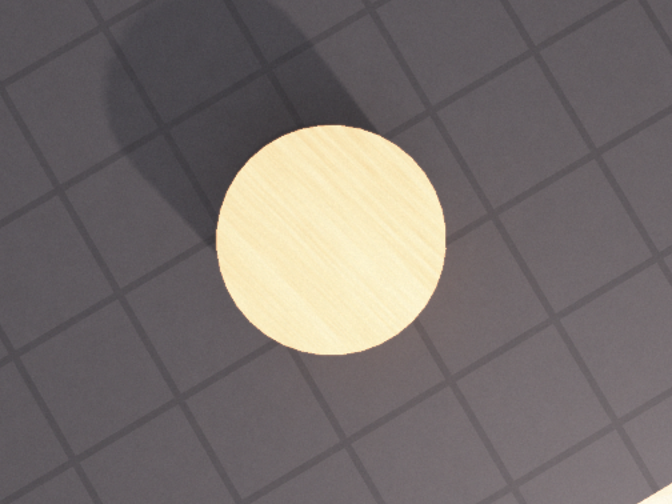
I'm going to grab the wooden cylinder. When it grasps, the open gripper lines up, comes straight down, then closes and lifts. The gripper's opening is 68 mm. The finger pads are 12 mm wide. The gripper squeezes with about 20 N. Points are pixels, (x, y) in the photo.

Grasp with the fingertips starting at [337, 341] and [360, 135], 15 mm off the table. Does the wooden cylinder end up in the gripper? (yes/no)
no
